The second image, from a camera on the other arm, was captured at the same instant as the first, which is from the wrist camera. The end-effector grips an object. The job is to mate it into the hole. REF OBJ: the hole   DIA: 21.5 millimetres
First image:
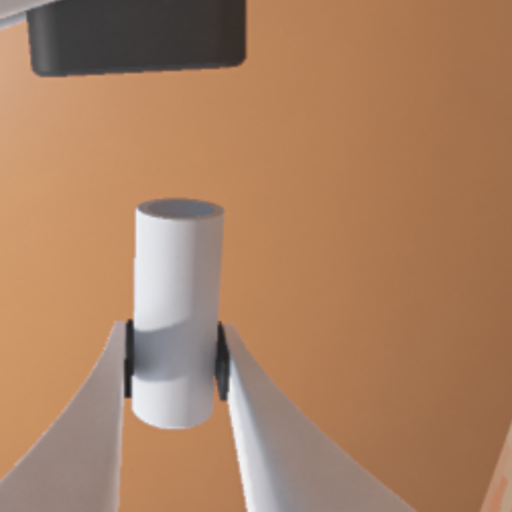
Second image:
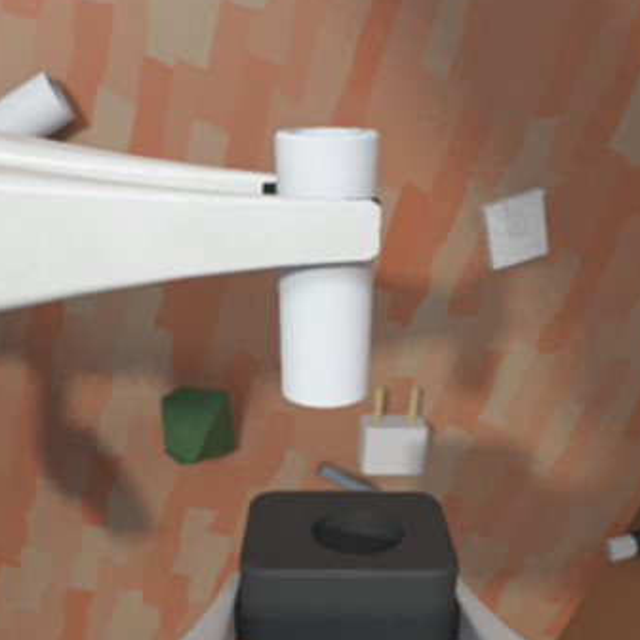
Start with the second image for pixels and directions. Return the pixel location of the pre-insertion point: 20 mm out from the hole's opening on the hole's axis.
[360, 450]

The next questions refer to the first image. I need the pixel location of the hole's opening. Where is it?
[129, 63]

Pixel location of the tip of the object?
[180, 208]

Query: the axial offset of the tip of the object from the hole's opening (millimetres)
30.3

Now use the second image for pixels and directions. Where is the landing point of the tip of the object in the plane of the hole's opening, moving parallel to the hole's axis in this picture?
[324, 511]

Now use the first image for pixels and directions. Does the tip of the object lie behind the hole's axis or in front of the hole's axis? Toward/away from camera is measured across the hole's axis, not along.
In front

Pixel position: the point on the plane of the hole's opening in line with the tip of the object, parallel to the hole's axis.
[176, 63]

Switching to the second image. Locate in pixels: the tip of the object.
[325, 389]

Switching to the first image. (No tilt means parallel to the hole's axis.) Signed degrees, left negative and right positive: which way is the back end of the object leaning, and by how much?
-4°

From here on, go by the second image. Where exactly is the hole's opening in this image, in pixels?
[357, 531]

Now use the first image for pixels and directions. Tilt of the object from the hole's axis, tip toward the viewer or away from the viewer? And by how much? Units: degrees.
0 degrees

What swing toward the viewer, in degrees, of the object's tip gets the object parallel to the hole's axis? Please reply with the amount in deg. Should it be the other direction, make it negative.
0

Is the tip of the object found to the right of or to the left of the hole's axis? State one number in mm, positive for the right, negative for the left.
+9.7

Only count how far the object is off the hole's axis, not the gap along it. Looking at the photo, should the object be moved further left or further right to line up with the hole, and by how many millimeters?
Further left, 9.7 mm

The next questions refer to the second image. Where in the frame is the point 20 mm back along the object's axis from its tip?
[325, 296]

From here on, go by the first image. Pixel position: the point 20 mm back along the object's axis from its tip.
[177, 295]
